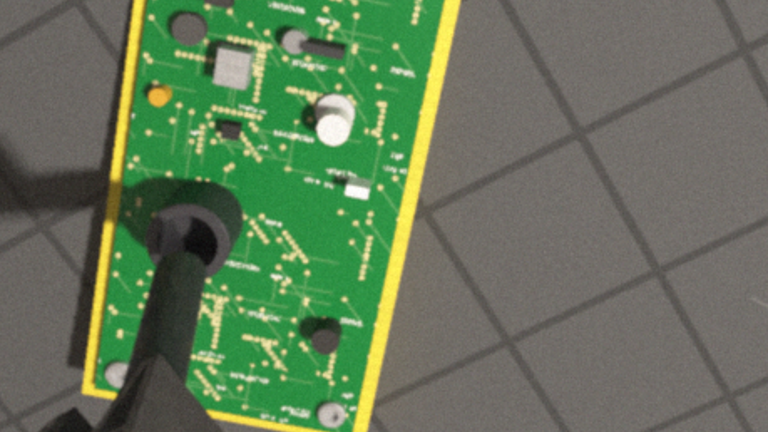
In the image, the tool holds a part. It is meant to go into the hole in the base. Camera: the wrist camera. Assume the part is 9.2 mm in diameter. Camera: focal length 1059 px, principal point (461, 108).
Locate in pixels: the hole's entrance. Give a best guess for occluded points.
(187, 244)

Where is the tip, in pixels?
(180, 273)

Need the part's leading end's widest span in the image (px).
52

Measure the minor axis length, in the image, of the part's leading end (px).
44

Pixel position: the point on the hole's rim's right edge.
(217, 244)

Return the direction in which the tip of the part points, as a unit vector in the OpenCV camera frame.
[-0.12, -0.37, 0.92]

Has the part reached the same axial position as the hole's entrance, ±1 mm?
No

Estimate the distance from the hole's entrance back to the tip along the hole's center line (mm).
16.8

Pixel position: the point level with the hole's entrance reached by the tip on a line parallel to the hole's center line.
(202, 237)

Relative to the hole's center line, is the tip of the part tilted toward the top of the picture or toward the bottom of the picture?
Up

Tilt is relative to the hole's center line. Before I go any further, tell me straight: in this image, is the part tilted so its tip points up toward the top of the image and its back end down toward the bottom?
Yes

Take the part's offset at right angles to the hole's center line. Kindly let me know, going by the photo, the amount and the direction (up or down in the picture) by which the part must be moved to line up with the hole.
Down, 1.4 mm

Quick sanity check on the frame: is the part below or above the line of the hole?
Above

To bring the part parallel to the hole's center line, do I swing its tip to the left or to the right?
Right

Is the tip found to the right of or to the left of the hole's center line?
Right

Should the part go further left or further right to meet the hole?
left
